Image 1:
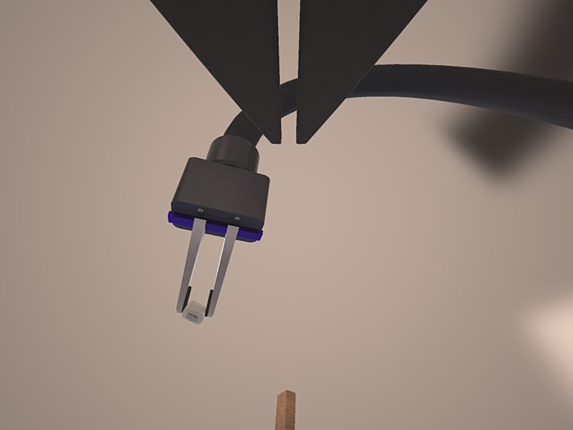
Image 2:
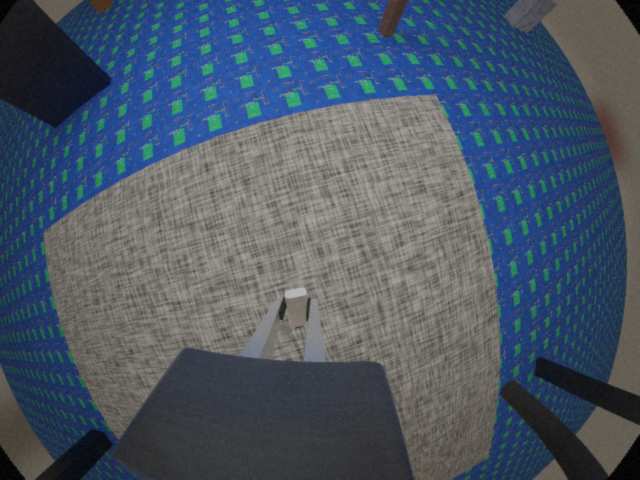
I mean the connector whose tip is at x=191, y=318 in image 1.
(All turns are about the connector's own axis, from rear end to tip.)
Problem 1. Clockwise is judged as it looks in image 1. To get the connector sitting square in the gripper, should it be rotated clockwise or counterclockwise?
Counterclockwise
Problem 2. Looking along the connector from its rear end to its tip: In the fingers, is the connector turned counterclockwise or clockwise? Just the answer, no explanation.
Counterclockwise
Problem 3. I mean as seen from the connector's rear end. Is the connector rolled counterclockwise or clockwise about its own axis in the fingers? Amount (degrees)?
Counterclockwise, 17 deg
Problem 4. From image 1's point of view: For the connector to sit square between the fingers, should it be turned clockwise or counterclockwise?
Counterclockwise
